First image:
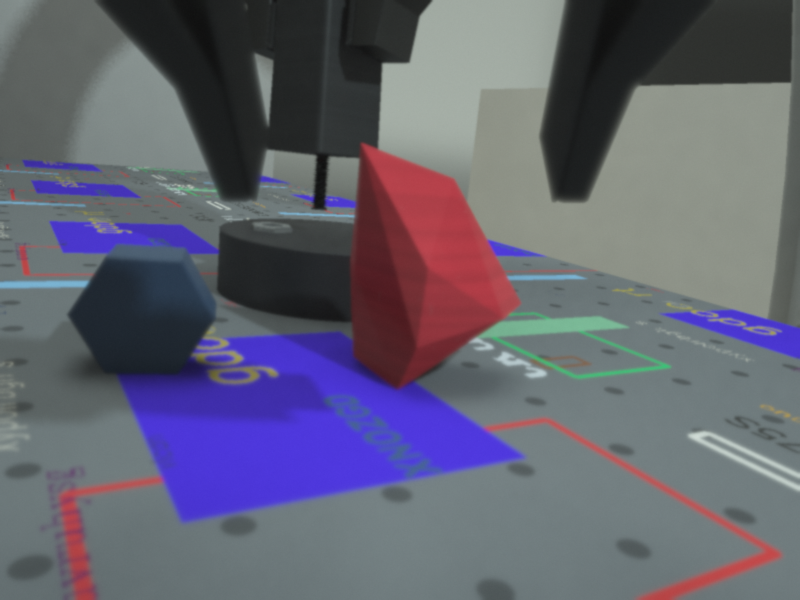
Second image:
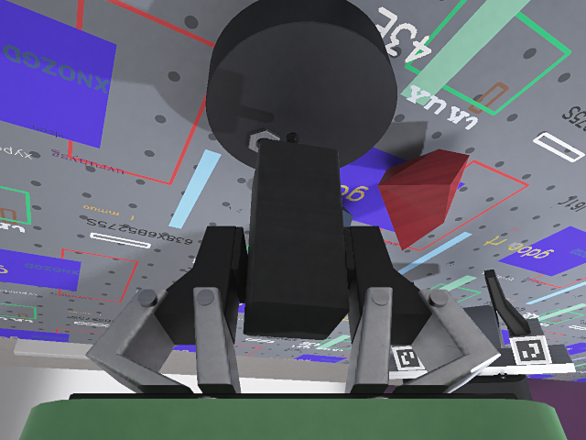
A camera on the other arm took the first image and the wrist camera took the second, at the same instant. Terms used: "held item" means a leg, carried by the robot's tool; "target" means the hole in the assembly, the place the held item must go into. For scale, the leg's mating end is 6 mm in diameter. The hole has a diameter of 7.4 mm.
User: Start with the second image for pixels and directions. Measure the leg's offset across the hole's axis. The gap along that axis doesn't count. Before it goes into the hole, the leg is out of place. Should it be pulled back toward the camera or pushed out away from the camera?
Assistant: Pushed out
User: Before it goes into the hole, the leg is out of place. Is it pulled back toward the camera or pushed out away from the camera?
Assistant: Pulled back
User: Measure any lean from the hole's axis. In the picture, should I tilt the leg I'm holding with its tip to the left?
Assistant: Yes
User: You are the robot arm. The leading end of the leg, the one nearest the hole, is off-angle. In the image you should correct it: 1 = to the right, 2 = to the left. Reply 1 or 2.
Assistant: 2
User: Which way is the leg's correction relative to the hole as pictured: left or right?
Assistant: Left
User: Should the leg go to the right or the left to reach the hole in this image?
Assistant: The left
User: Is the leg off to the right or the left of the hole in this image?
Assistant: The right
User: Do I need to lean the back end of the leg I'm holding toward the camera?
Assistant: No.
